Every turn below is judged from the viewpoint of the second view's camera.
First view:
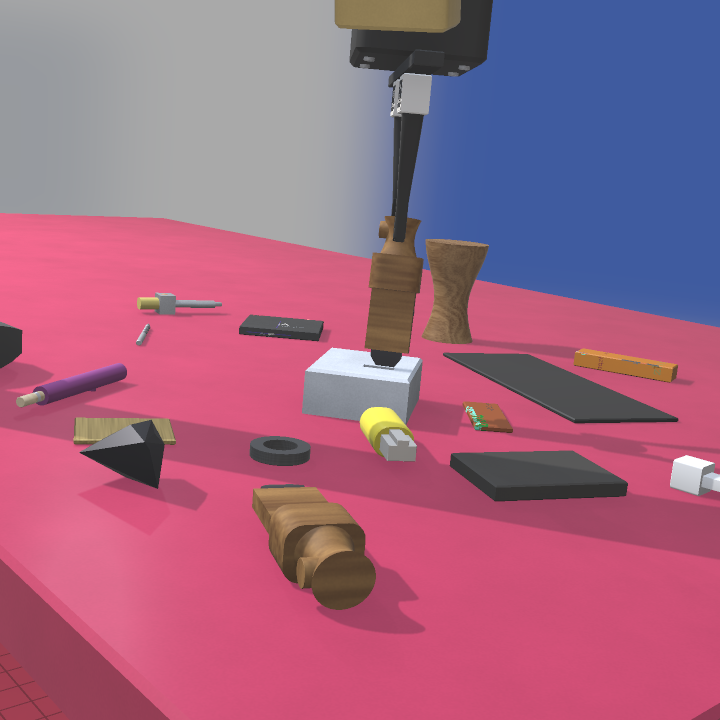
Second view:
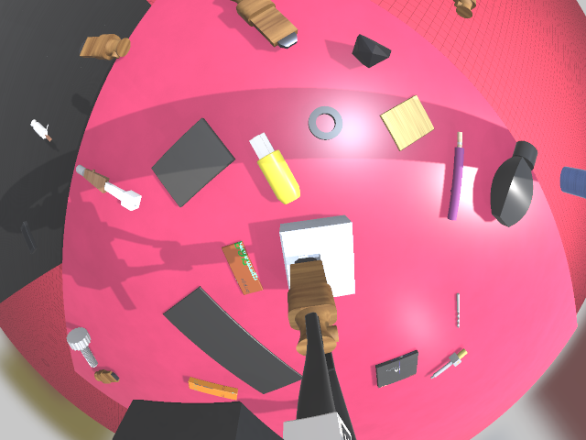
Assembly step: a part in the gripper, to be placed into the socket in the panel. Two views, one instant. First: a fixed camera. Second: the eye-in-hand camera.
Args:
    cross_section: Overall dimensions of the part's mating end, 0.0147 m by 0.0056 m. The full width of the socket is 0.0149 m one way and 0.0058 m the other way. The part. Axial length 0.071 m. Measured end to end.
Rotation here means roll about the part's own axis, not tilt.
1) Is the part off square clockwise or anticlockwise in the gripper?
clockwise
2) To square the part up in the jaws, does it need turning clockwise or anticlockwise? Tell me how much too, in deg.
anticlockwise, 12°
